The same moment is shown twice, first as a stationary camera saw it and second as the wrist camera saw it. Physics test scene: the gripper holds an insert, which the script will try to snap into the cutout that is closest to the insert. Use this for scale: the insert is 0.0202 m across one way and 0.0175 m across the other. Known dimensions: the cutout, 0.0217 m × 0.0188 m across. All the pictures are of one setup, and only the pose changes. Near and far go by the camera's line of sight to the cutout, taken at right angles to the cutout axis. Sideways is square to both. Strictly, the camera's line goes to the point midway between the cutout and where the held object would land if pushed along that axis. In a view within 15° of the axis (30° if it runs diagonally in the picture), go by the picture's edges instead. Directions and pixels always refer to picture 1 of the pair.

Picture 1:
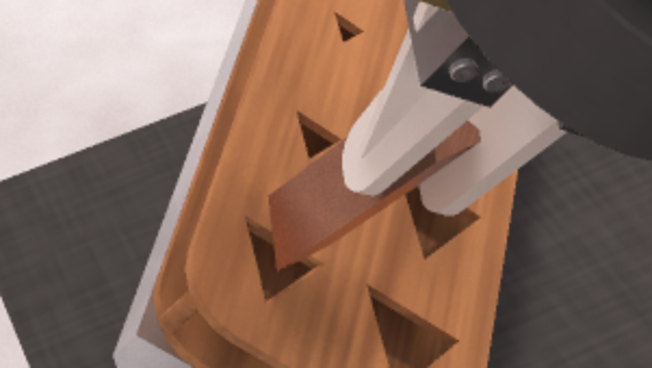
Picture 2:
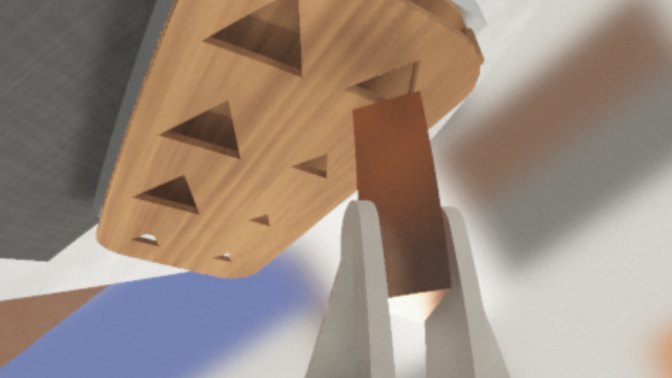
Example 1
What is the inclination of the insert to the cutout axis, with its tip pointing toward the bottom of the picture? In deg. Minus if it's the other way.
-4
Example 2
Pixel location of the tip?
[292, 237]
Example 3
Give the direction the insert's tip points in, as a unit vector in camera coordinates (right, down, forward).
[-0.61, 0.42, 0.67]

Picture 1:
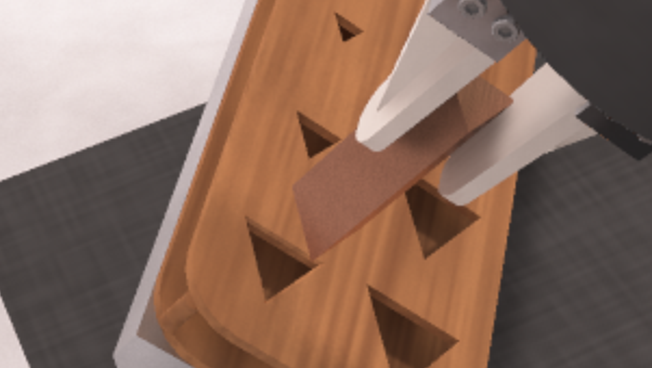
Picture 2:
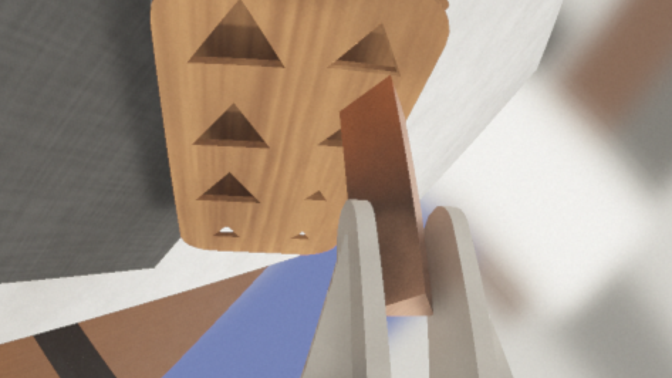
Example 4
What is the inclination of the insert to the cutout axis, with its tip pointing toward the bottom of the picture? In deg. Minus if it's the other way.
0
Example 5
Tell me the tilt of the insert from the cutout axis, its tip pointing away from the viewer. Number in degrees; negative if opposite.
0
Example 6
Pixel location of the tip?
[321, 225]
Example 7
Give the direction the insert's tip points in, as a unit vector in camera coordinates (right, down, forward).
[-0.58, 0.48, 0.66]

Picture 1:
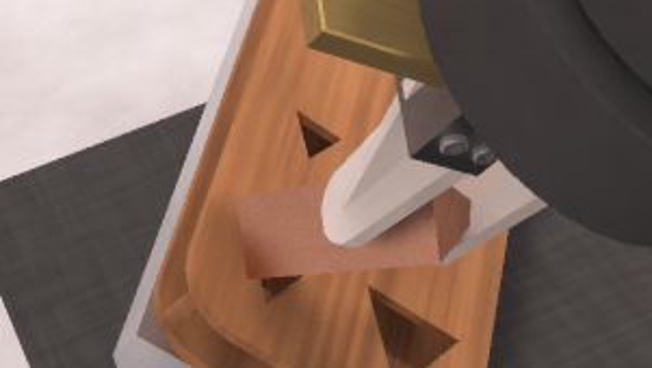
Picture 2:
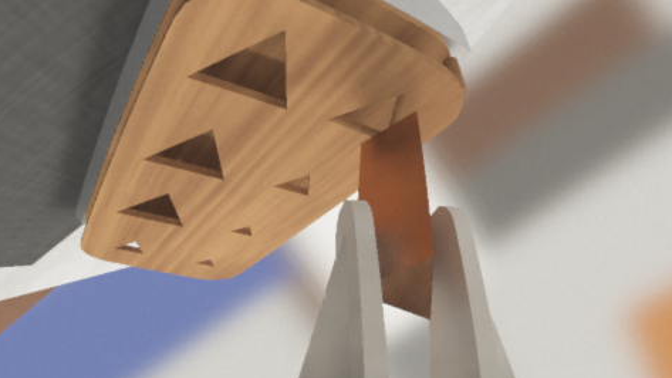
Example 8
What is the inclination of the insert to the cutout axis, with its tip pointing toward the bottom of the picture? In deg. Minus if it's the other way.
-24
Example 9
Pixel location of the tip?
[258, 234]
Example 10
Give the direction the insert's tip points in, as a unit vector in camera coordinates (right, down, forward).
[-0.75, 0.09, 0.66]

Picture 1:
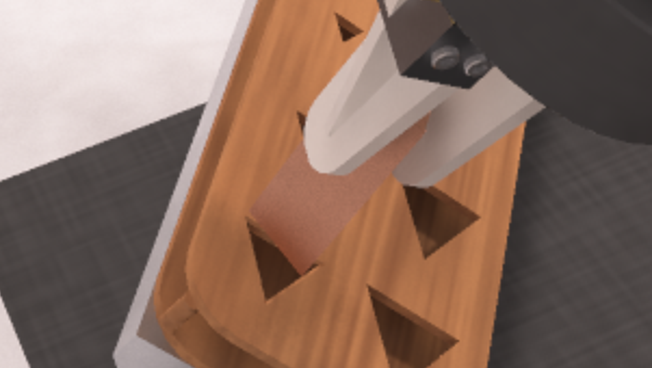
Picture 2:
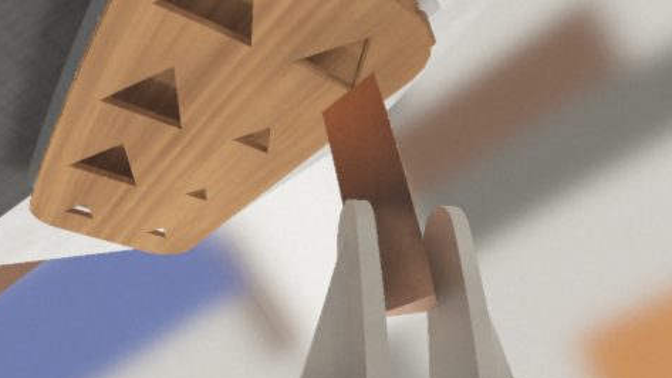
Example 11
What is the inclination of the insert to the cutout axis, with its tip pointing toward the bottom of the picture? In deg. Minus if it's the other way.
7
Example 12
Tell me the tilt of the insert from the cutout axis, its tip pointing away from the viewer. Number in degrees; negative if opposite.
4
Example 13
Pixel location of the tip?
[291, 233]
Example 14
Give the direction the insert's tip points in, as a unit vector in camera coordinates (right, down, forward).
[-0.46, 0.53, 0.71]

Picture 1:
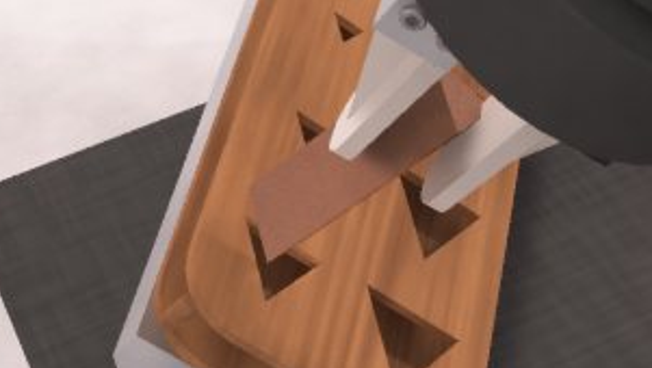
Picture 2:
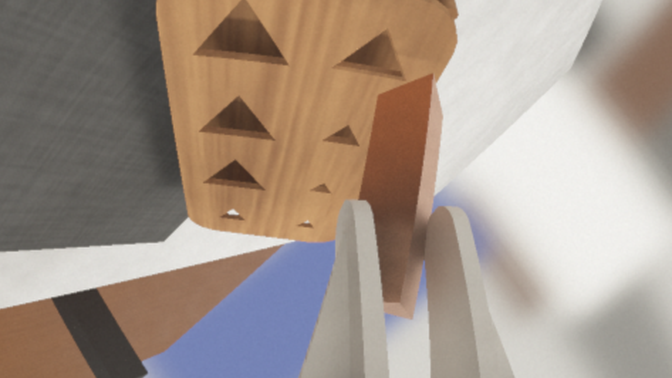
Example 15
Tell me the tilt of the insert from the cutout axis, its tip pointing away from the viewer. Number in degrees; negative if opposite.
-9
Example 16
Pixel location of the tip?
[275, 228]
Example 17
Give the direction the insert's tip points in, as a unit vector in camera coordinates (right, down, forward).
[-0.70, 0.48, 0.53]

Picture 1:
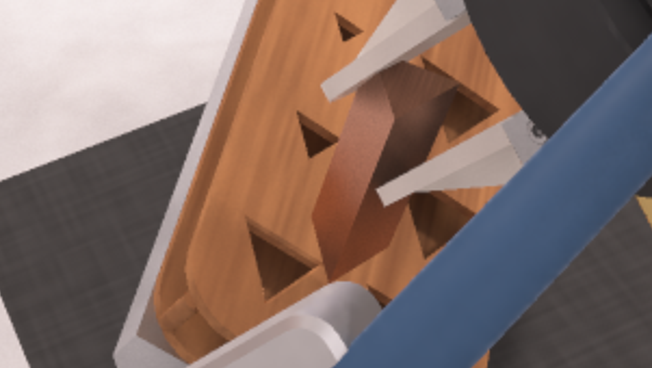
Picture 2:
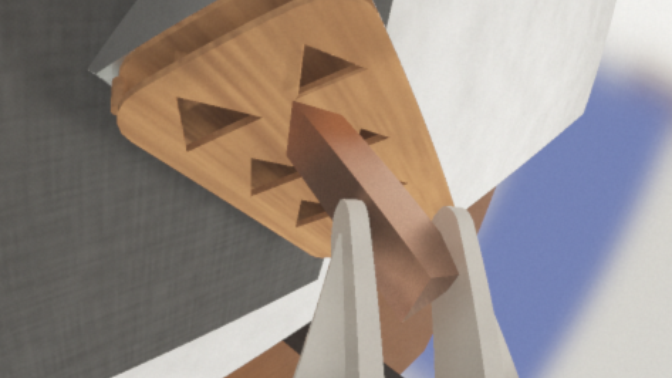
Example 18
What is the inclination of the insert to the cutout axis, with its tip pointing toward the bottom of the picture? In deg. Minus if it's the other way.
18
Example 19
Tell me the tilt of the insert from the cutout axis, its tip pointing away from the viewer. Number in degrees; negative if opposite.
11
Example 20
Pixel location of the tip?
[343, 248]
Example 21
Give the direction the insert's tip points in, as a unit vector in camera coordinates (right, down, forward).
[-0.25, 0.62, 0.75]
